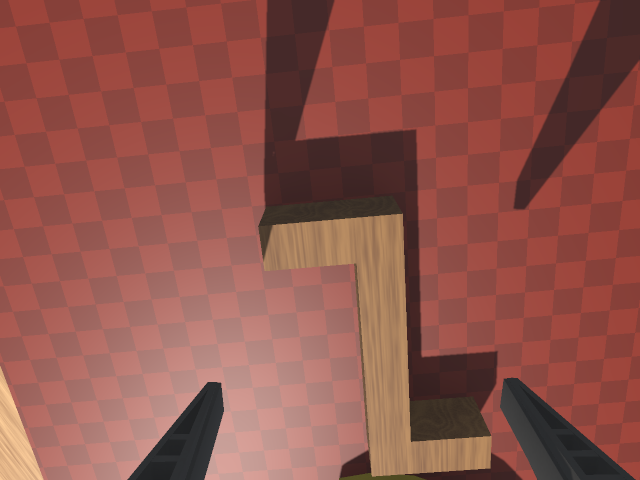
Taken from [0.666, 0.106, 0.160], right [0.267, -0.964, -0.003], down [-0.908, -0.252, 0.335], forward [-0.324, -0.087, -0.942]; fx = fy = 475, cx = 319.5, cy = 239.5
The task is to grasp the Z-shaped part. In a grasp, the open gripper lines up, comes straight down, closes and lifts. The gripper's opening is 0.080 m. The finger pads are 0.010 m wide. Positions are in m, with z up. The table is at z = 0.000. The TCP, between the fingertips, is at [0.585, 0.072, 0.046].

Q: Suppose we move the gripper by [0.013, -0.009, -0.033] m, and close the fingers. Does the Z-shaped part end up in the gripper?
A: Yes.

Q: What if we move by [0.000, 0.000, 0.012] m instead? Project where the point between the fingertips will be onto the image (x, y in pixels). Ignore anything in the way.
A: [365, 424]

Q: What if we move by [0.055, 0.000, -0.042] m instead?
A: [400, 182]

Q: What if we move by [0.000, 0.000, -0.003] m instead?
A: [361, 388]
